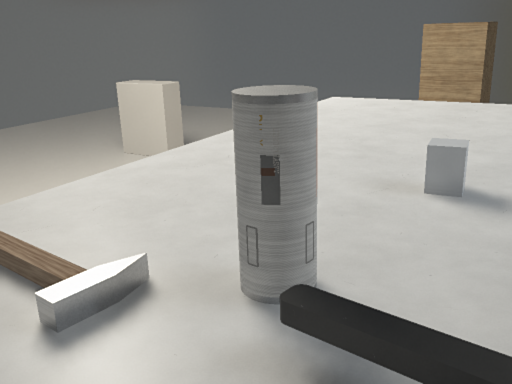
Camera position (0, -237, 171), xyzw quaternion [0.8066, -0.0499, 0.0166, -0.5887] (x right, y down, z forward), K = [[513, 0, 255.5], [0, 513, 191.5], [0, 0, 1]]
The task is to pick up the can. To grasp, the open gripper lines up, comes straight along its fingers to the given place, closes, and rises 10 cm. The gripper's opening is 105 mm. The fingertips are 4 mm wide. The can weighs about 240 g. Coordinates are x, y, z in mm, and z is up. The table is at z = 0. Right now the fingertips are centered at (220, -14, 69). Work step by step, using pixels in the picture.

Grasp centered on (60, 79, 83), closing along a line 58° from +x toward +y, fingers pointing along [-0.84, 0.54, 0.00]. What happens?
Open fingertips: (270, 192) and (331, 151)
Their height above the table: 83 mm
Way in: clear.
The fingers overlap it by 10 mm from their tips.
They meet a corner or a slope.
That's too steep for friction to hold.
Answer: It slips out as the fingers close.
